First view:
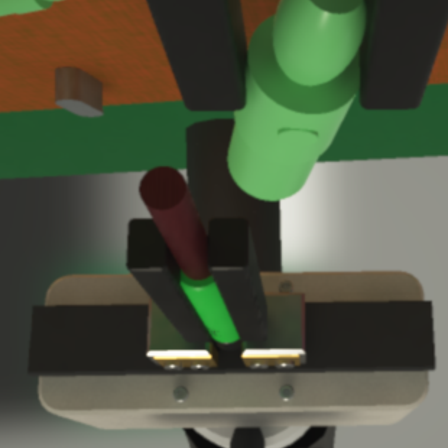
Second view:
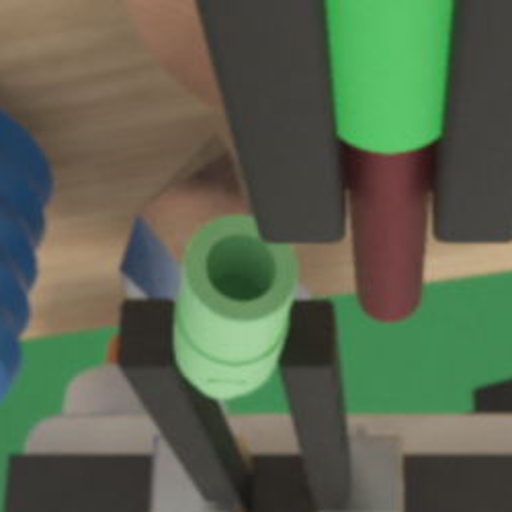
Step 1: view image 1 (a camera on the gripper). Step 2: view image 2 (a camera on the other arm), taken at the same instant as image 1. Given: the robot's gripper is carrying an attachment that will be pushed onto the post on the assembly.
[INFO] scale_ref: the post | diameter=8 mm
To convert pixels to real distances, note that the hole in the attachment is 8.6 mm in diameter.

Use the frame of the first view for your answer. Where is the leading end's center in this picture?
(269, 162)
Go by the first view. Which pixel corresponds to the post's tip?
(162, 187)
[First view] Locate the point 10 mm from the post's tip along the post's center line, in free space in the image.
(150, 161)
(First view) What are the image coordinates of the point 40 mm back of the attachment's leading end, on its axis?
(325, 9)
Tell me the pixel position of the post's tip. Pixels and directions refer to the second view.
(389, 291)
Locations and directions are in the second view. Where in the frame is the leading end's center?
(241, 267)
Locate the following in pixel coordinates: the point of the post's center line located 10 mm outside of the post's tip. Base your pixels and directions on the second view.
(389, 321)
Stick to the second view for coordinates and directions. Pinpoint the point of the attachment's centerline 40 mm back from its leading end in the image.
(222, 367)
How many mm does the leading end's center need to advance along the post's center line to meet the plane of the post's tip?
1.6 mm
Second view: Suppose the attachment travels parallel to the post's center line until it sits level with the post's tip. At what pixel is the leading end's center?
(239, 262)
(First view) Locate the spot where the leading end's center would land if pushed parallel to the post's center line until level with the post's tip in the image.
(269, 166)
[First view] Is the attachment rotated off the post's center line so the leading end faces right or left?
left
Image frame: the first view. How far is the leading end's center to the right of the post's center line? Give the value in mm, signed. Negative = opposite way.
18.2
